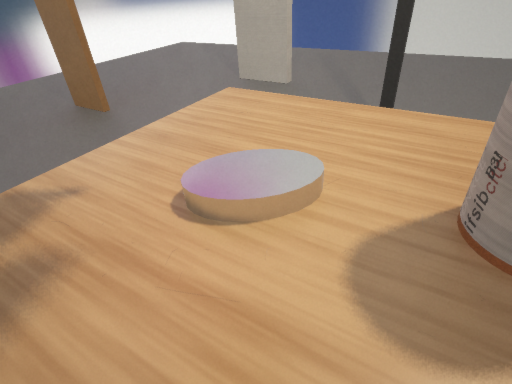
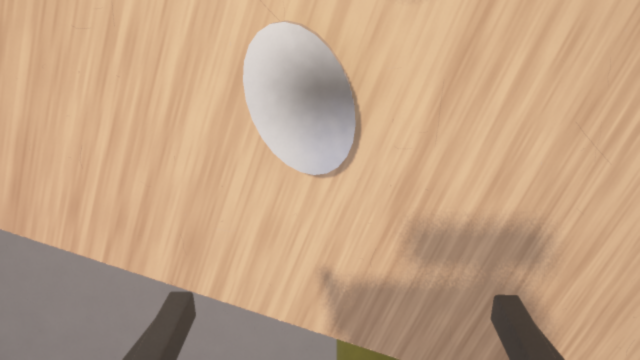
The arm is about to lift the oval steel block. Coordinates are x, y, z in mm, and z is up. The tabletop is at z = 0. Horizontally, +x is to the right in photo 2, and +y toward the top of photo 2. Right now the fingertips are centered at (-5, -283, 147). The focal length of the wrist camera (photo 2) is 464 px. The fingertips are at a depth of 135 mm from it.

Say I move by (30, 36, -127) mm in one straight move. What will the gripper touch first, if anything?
Nothing

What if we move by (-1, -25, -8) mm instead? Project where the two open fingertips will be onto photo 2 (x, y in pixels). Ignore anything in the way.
(206, 351) and (471, 355)
